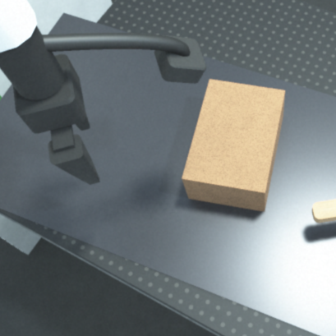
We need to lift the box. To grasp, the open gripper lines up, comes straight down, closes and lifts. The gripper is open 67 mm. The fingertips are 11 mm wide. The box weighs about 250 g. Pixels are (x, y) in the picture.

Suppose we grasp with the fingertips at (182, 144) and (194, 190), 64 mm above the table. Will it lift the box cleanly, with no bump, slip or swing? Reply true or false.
false
